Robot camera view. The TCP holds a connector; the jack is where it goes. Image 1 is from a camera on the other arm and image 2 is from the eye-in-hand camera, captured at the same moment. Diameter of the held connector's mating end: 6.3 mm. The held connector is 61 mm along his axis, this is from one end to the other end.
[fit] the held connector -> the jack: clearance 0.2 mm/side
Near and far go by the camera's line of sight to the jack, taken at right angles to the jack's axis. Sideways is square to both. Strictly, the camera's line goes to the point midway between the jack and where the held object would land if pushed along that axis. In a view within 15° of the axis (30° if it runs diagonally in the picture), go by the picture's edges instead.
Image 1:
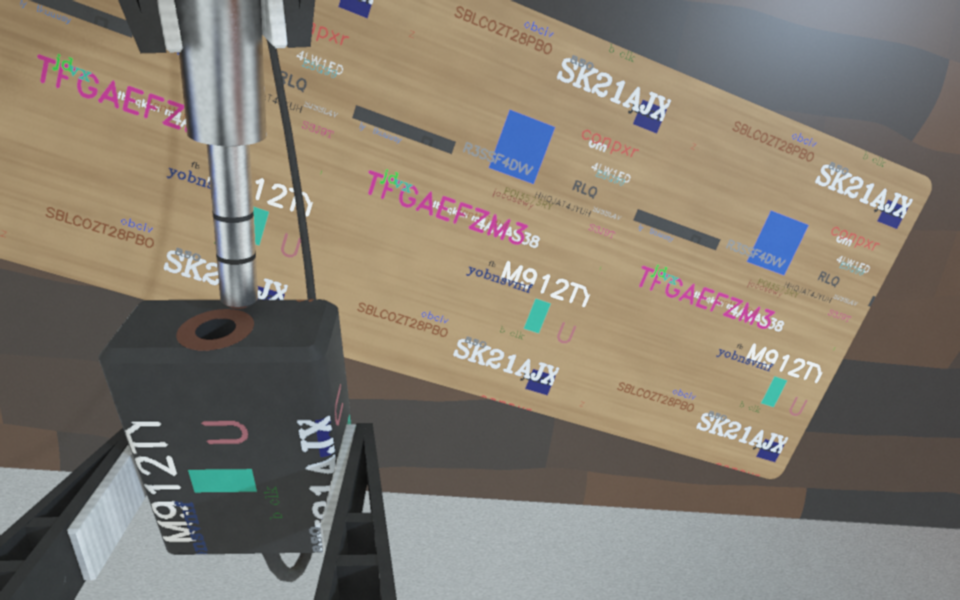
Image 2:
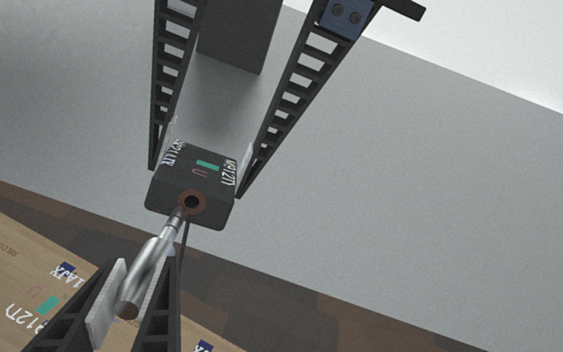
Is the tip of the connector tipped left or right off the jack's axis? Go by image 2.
right
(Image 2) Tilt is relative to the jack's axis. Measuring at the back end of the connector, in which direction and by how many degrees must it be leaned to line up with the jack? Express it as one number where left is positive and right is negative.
-5.7°
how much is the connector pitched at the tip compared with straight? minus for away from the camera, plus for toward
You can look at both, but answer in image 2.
+2.5°
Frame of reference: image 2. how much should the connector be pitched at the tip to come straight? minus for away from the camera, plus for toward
-2.5°
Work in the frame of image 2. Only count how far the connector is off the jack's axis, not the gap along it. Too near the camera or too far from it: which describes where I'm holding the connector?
Too far from it.
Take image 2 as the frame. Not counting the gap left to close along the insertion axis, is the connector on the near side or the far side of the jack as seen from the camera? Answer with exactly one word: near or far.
far
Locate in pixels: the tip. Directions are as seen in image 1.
(239, 302)
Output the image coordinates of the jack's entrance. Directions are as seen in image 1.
(215, 328)
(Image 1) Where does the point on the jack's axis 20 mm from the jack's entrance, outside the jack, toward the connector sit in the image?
(191, 223)
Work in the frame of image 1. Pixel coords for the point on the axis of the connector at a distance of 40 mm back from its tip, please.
(222, 67)
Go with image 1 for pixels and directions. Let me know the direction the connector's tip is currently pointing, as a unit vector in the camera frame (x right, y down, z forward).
[-0.11, 0.87, 0.48]
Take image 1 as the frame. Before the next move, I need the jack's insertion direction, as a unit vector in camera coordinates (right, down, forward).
[-0.02, 0.85, 0.52]
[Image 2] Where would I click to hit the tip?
(180, 211)
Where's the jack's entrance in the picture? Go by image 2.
(191, 202)
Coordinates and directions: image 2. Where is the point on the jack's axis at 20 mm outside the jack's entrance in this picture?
(185, 225)
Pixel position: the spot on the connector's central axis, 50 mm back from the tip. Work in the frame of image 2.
(140, 286)
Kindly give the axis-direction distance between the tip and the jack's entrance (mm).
2 mm
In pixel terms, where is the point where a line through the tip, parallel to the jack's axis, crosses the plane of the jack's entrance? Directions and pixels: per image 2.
(181, 209)
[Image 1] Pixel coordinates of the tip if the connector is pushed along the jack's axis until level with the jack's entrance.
(241, 313)
